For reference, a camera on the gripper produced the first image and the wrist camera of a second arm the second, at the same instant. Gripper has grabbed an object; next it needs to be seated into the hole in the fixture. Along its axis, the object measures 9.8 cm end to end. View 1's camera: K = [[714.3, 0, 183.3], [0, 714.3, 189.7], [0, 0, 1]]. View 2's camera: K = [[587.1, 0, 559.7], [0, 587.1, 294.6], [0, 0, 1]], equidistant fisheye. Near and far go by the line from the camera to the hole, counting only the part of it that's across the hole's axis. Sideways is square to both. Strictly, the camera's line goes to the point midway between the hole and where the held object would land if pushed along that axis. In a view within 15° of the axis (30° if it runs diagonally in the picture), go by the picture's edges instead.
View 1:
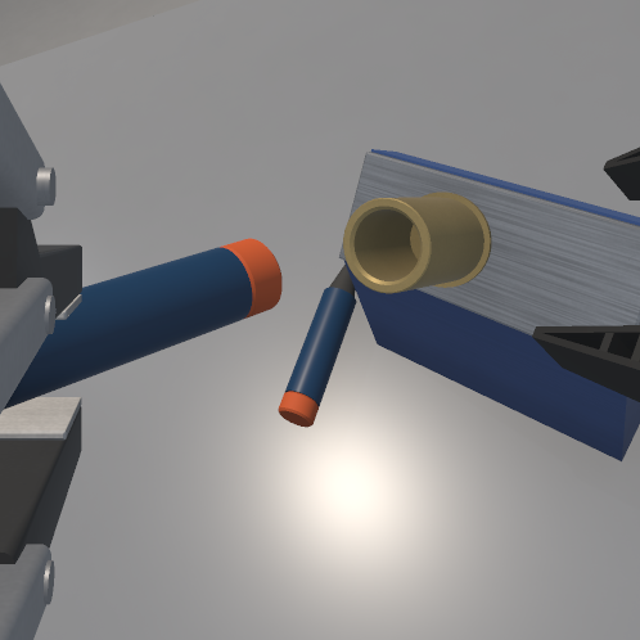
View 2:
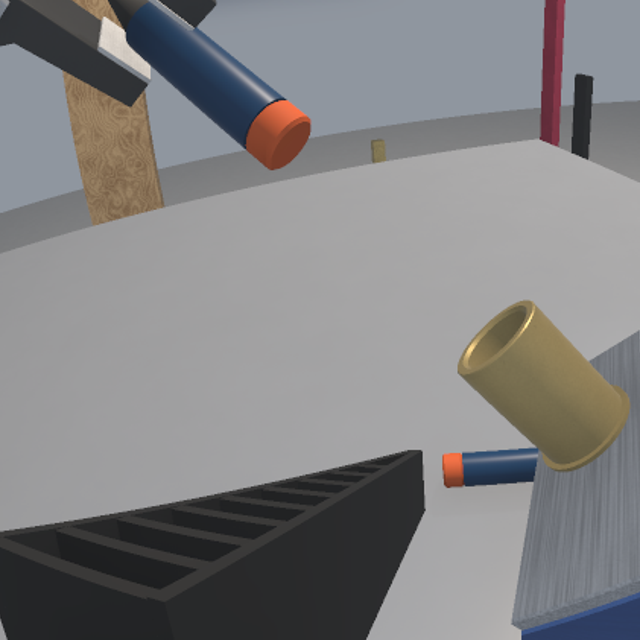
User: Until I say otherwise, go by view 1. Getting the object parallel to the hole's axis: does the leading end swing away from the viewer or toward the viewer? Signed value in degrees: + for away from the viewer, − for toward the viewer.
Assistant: 14.0
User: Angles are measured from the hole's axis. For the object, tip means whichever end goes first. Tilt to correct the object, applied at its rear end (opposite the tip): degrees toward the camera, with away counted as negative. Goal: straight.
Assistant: 14.0°
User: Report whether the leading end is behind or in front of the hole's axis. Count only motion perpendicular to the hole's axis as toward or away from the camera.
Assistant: In front
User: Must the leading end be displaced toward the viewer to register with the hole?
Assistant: No
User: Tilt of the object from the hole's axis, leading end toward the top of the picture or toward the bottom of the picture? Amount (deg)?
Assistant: Up, 9.1°
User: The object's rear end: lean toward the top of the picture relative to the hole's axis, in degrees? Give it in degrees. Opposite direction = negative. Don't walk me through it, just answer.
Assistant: -9.1
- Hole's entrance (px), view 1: [384, 245]
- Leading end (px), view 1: [260, 273]
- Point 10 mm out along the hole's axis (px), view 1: [369, 247]
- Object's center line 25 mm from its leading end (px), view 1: [172, 302]
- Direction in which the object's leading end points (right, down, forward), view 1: [0.81, -0.19, 0.55]
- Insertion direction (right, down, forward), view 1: [0.69, 0.01, 0.73]
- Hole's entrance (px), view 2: [494, 336]
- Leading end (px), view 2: [291, 145]
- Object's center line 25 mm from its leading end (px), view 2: [230, 95]
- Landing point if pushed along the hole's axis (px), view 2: [490, 354]
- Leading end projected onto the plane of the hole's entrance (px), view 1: [414, 253]
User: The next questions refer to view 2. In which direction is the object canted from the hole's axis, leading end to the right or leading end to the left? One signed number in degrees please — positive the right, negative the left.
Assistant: 7.7
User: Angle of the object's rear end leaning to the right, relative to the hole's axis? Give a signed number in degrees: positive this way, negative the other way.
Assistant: -7.7
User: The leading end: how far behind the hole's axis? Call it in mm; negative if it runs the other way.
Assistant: -9.4
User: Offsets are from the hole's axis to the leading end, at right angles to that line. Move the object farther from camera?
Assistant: Yes
